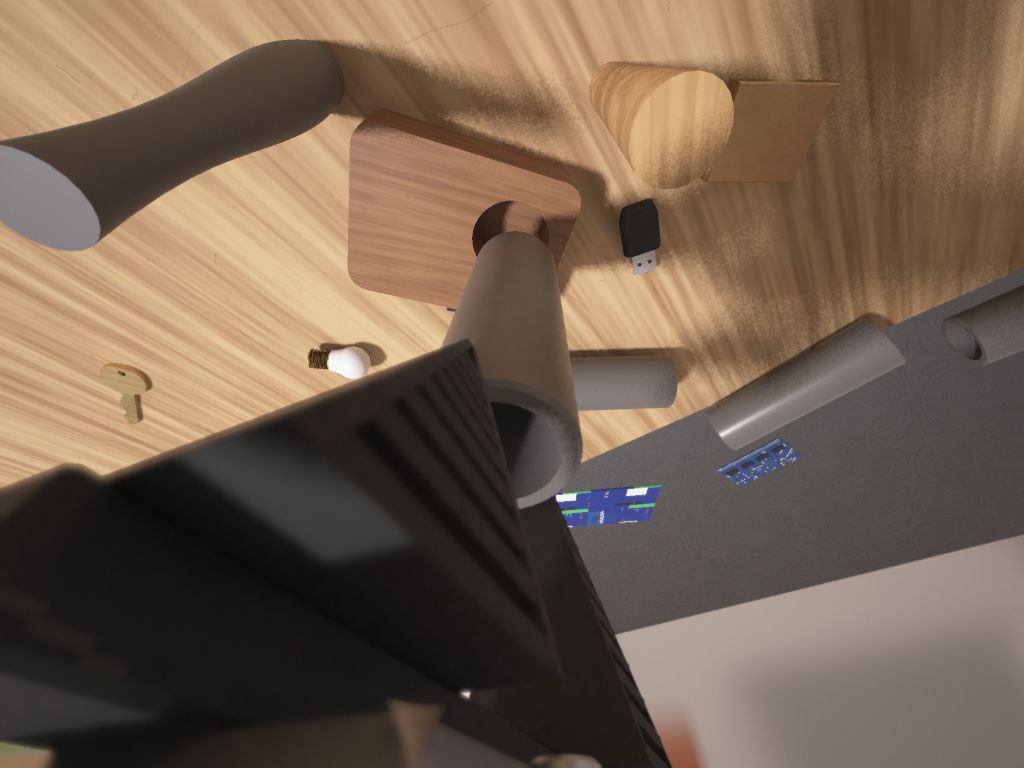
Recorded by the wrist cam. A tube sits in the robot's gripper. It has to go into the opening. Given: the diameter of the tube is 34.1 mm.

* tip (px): (515, 273)
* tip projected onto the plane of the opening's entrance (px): (512, 251)
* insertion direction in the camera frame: [-0.06, -0.69, 0.72]
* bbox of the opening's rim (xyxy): [472, 200, 549, 275]
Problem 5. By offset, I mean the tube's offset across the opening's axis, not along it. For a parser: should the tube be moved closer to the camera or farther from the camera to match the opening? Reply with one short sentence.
It should be moved closer to the camera.
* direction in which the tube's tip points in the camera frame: [0.04, -0.55, 0.83]
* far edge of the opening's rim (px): (515, 275)
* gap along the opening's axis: 20.5 mm
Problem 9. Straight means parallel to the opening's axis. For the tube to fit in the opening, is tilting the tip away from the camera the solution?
No
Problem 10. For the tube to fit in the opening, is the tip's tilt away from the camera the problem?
Yes
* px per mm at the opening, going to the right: 2.2
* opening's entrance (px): (510, 240)
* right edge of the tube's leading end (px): (556, 269)
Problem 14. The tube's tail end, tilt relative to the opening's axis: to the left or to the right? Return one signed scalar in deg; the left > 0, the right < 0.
5
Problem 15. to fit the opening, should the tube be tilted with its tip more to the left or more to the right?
left
